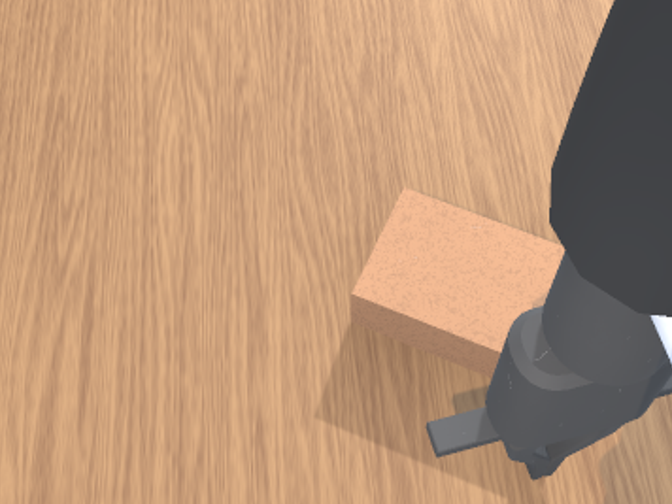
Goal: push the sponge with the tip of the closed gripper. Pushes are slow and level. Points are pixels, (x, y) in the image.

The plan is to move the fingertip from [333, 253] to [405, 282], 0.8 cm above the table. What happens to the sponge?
It slides along with almost no turn.
